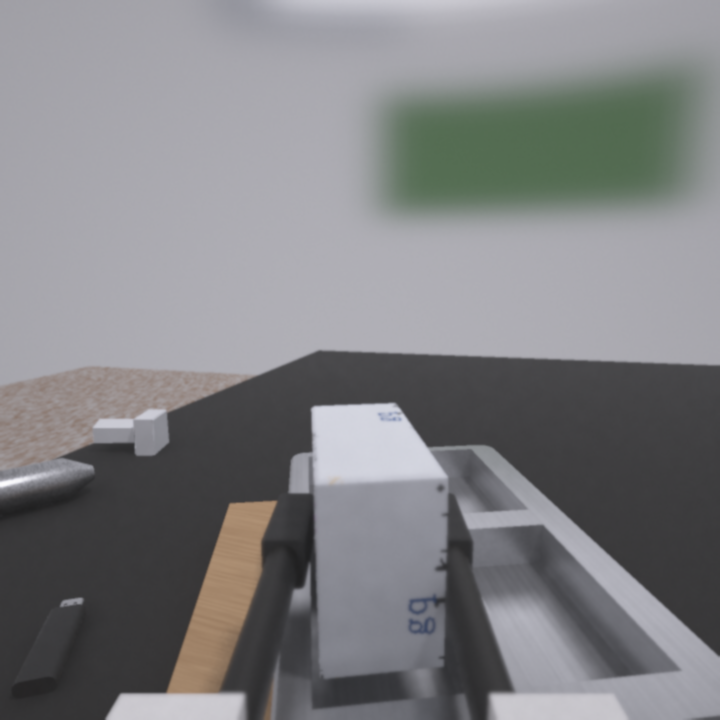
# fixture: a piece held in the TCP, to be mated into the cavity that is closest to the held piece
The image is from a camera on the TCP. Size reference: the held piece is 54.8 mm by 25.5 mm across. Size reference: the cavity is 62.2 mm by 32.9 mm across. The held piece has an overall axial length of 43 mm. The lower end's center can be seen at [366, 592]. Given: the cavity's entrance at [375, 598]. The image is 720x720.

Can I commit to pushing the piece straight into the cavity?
Yes. It's lined up and straight, so guide it straight in.
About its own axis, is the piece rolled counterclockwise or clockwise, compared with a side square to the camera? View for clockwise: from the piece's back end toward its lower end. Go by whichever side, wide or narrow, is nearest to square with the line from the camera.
counterclockwise
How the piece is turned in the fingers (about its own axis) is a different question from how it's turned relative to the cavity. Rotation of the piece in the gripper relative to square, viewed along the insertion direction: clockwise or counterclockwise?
Counterclockwise
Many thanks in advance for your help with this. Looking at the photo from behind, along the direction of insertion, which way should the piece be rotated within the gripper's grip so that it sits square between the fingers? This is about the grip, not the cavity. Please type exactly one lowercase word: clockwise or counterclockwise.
clockwise
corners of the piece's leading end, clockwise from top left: [317, 541], [394, 536], [438, 667], [324, 678]
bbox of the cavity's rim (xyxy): [309, 532, 479, 709]
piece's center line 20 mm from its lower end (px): [366, 520]
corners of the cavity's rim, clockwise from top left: [309, 539], [413, 532], [479, 692], [311, 709]
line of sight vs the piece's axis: 55°
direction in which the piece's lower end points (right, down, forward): [0.01, 0.98, 0.18]
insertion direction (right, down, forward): [0.00, 0.98, 0.18]
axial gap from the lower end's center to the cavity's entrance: 0 mm
